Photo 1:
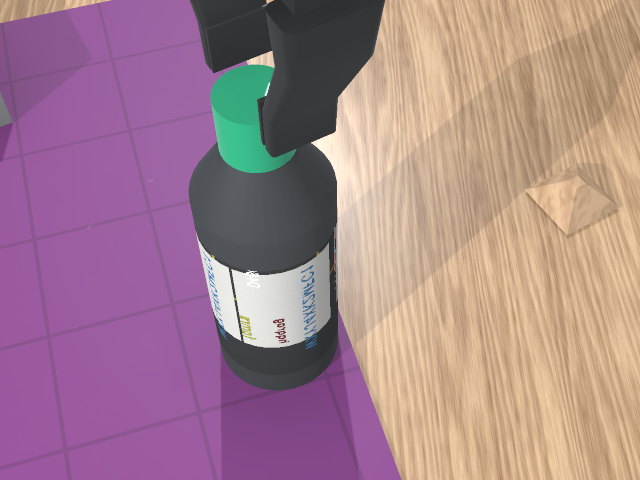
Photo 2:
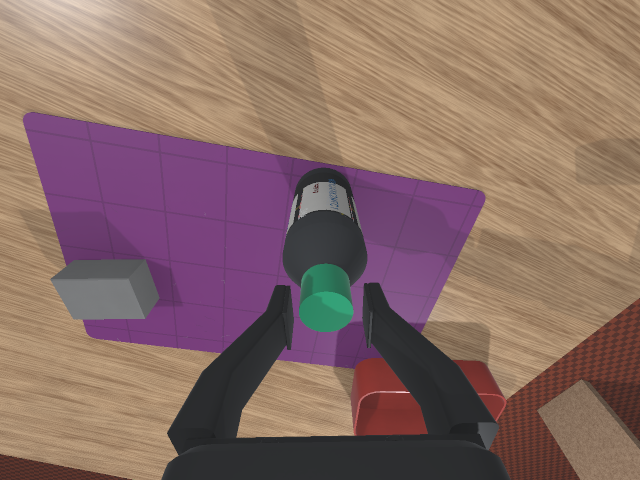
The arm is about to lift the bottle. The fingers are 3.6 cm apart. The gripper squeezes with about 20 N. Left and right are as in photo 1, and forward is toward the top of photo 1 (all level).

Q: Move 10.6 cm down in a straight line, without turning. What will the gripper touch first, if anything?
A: The bottle
